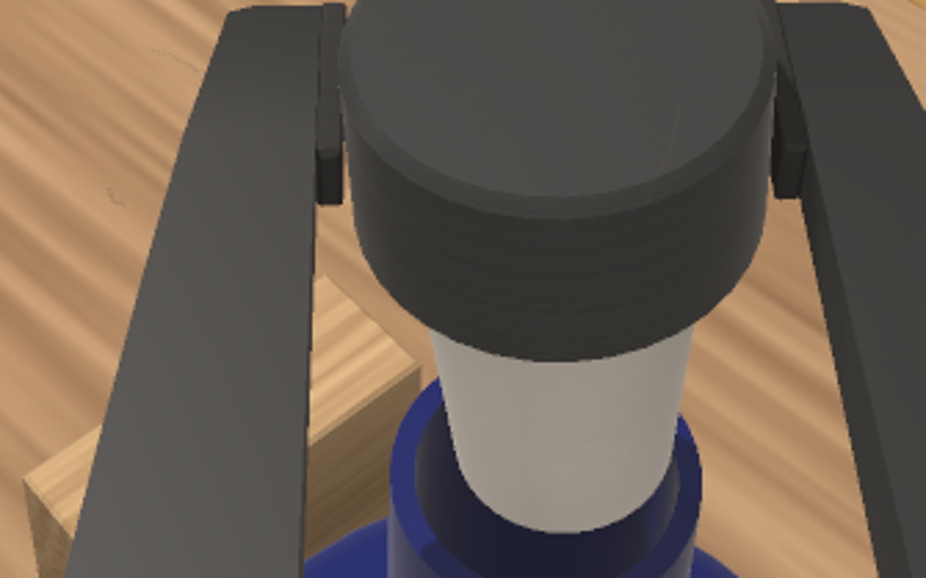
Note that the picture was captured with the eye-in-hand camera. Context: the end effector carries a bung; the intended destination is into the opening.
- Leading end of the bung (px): (563, 434)
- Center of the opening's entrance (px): (546, 470)
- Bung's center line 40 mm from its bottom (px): (557, 103)
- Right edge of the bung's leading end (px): (672, 440)
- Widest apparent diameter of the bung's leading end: 218 px
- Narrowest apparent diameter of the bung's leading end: 188 px
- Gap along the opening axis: 4.9 mm
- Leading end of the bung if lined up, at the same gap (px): (549, 436)
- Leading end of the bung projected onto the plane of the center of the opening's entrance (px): (560, 468)

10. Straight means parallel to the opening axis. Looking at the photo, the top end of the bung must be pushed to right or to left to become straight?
right

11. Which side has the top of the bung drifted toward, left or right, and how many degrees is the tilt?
Left, 4°

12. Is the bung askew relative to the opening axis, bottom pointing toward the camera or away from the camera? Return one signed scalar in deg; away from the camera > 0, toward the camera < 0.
1

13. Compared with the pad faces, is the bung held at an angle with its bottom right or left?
Right
